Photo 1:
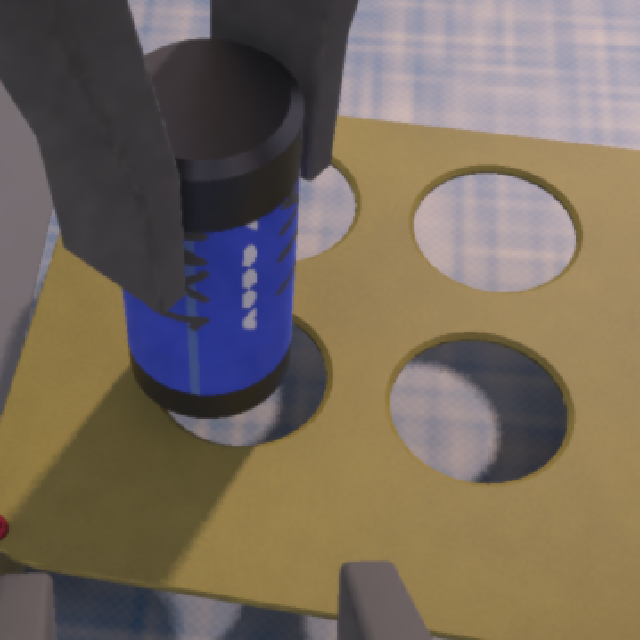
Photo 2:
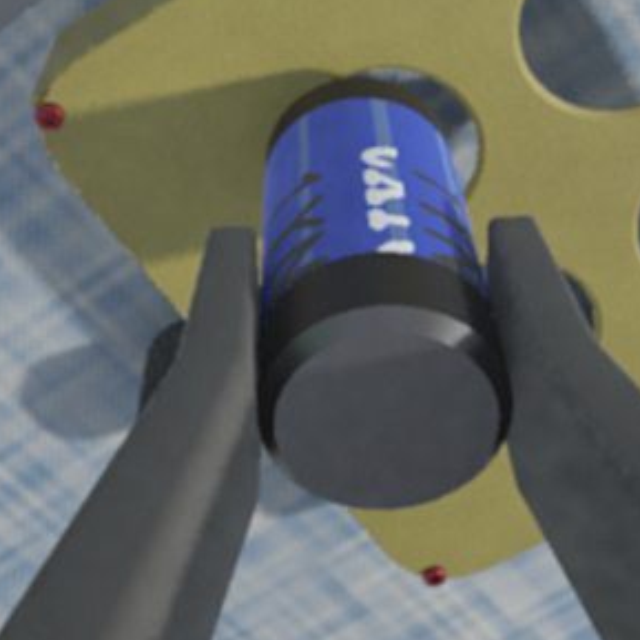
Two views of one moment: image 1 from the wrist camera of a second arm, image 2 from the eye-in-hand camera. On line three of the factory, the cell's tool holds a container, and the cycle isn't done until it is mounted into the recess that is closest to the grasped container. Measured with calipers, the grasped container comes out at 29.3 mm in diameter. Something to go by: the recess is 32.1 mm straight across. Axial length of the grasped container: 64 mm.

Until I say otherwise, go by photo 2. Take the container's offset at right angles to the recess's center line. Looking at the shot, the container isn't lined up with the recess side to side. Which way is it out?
Left
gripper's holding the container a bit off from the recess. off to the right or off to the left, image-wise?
to the left
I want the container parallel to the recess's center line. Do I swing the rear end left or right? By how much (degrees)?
0°
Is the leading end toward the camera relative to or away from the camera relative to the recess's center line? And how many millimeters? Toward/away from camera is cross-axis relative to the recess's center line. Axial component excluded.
Toward, 4.3 mm
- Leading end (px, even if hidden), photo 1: (209, 359)
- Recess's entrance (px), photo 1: (241, 371)
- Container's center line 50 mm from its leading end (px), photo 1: (205, 166)
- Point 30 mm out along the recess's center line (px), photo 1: (245, 268)
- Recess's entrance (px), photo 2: (383, 157)
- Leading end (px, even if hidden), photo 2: (356, 155)
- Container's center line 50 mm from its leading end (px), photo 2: (377, 346)
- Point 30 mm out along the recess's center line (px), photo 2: (400, 258)
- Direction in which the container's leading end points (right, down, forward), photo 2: [-0.02, -0.42, 0.91]
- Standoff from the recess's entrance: 5.6 mm
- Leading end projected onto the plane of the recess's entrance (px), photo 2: (354, 139)
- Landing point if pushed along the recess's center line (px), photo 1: (209, 376)
